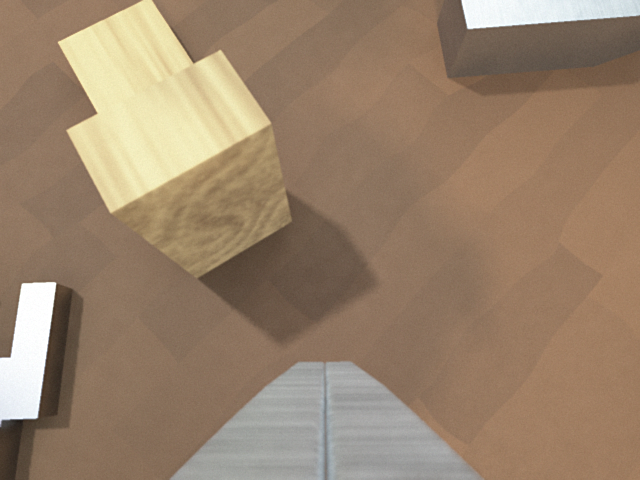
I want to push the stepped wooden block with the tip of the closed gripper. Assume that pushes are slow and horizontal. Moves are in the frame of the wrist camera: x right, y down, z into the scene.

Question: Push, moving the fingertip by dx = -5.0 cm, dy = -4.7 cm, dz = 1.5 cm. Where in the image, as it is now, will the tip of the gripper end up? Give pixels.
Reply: (136, 186)

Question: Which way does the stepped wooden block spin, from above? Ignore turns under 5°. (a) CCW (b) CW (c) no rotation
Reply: b
